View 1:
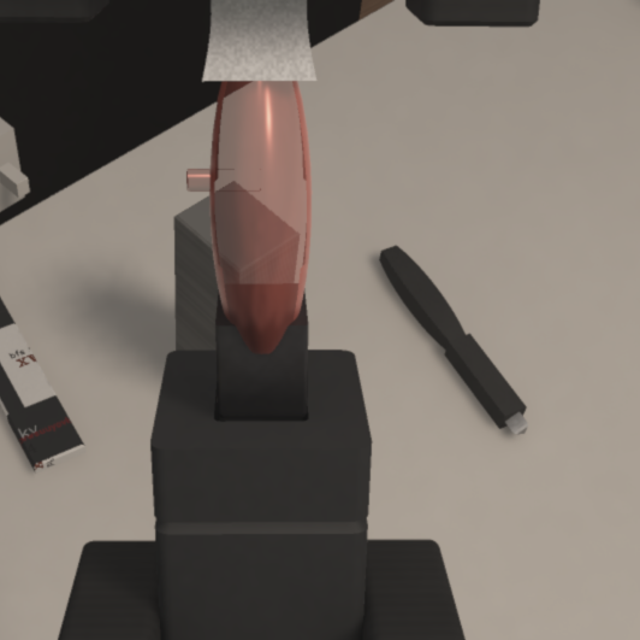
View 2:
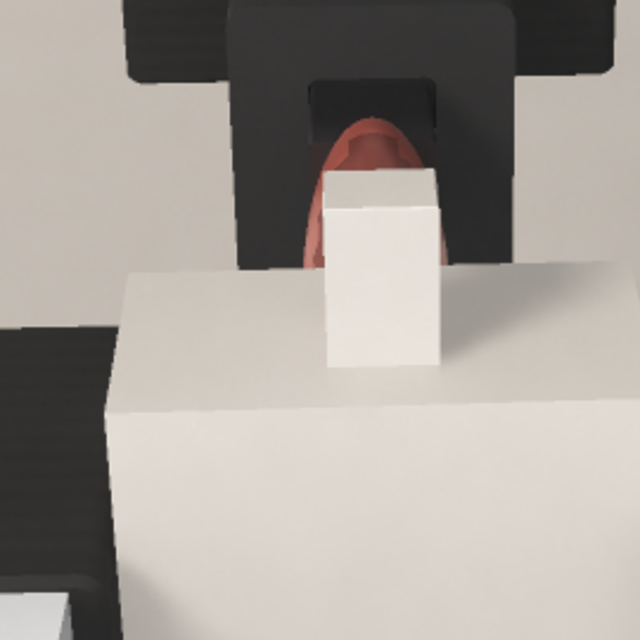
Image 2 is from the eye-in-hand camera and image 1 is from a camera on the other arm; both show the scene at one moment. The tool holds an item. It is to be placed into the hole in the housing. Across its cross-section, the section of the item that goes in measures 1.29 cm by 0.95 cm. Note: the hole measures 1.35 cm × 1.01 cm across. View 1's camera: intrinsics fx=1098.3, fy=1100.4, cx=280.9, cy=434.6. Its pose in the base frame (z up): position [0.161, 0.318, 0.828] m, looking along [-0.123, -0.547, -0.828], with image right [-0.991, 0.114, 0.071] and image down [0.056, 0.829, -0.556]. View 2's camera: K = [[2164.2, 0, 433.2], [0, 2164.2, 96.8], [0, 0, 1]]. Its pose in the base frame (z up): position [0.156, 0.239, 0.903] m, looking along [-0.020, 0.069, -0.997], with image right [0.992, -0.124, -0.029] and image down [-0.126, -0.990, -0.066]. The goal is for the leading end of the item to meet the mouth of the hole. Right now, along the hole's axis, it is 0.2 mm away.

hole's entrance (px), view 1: [261, 394]
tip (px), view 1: [262, 393]
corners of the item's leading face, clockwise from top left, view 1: [223, 371], [301, 371], [305, 417], [220, 418]
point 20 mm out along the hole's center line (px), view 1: [260, 218]
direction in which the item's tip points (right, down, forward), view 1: [0.00, 0.89, 0.45]
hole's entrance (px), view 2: [373, 154]
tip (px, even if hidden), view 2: [371, 153]
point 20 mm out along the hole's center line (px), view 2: [376, 279]
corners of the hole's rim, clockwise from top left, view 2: [307, 79], [435, 77], [436, 226], [312, 228]
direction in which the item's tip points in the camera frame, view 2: [-0.04, -0.43, 0.90]
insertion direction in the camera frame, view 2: [-0.04, -0.43, 0.90]
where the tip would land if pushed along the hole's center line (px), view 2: [371, 152]
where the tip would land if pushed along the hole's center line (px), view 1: [262, 395]
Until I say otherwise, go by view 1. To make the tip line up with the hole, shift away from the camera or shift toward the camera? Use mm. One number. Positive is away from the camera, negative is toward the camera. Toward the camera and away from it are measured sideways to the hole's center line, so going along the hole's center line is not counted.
0
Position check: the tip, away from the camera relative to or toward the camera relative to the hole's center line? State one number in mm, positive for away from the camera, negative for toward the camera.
0
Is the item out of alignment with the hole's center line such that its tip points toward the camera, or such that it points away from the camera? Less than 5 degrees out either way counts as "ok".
ok
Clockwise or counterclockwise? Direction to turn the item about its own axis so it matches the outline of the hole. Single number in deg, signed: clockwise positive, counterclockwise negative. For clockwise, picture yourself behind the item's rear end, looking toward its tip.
0
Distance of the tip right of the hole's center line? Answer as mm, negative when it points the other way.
0
